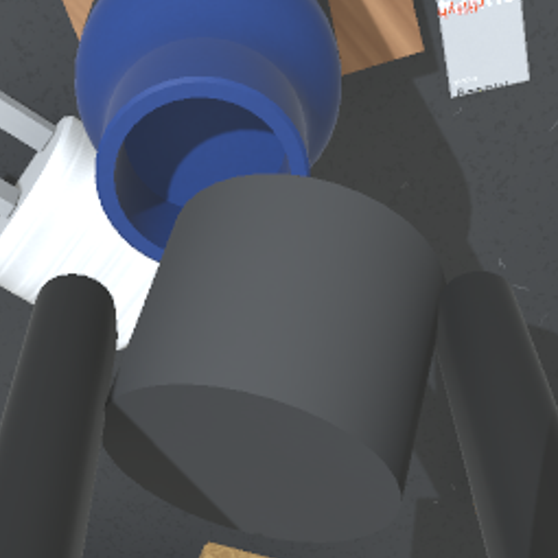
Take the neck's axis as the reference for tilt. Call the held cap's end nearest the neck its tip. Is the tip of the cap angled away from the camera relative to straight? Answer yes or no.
no
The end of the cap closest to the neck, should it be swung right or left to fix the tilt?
It should be swung left.
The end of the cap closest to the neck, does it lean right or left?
It leans right.
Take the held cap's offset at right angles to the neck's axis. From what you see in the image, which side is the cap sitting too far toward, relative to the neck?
The right
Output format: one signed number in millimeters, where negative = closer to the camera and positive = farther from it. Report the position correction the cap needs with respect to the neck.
-3
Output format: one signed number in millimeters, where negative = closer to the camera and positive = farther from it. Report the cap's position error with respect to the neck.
3
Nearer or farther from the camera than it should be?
farther
